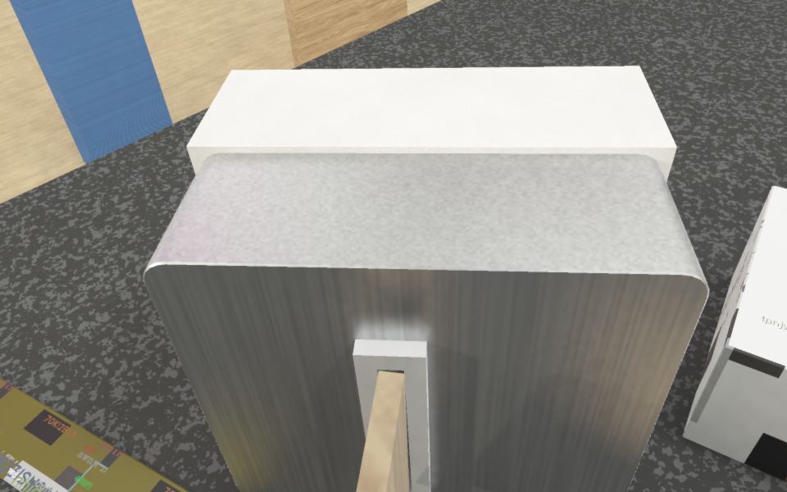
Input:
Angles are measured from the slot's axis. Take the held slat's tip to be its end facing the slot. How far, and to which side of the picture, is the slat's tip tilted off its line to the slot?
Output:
4° to the right

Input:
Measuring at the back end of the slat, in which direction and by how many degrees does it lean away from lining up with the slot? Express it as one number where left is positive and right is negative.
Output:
+4°

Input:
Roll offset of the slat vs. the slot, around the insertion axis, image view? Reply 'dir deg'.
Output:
cw 2

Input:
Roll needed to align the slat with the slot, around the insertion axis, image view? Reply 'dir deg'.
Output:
ccw 2

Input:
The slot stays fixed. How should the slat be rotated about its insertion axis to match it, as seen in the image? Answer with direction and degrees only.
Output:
counterclockwise 2 degrees

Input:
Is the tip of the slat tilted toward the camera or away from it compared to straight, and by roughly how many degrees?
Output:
Toward the camera, 6°

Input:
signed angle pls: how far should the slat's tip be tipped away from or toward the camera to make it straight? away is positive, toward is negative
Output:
+6°

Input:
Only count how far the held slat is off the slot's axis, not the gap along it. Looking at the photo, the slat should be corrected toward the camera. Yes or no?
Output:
No

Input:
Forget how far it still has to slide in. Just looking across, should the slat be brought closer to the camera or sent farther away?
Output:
farther away
